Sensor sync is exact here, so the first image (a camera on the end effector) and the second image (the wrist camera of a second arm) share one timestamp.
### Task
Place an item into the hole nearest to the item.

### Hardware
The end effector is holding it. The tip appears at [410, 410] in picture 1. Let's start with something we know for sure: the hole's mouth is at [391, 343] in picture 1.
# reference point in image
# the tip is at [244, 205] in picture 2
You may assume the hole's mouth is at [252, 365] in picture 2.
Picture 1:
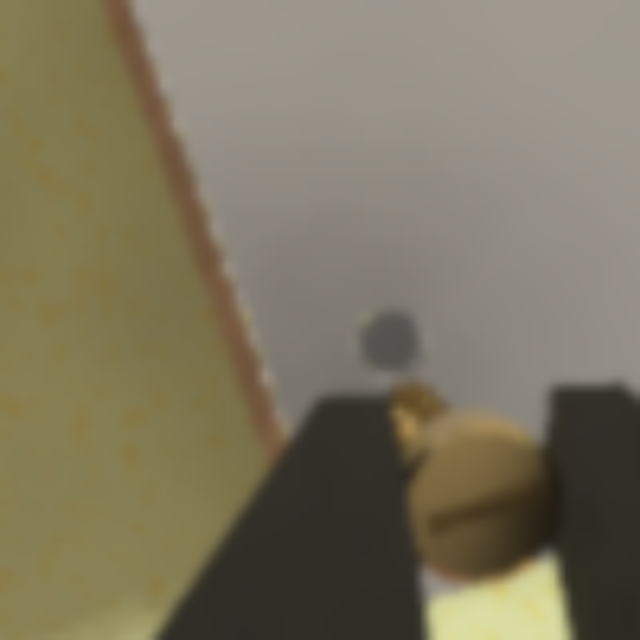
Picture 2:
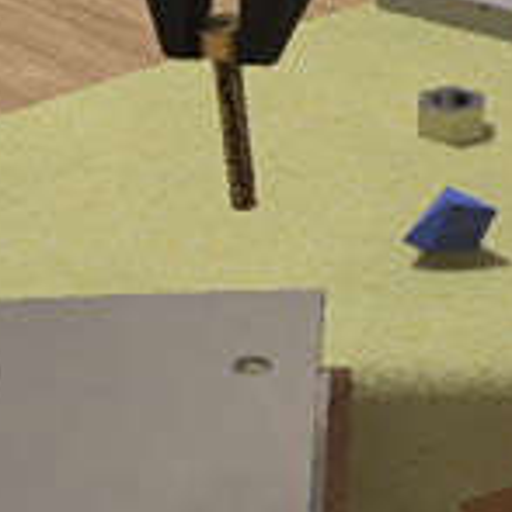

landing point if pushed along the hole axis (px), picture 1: [377, 344]
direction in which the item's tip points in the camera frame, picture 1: [0.07, -0.05, 1.00]
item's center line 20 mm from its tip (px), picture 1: [444, 454]
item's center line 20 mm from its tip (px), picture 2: [232, 108]
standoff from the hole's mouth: 37 mm
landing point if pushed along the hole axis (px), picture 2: [258, 366]
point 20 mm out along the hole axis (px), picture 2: [243, 280]

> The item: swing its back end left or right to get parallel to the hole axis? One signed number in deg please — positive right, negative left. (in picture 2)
2
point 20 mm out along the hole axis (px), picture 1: [409, 374]

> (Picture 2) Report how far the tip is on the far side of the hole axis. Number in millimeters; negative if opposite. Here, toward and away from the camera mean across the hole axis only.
-1

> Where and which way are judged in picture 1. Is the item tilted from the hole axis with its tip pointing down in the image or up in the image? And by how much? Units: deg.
2° down

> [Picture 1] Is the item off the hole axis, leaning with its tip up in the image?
no
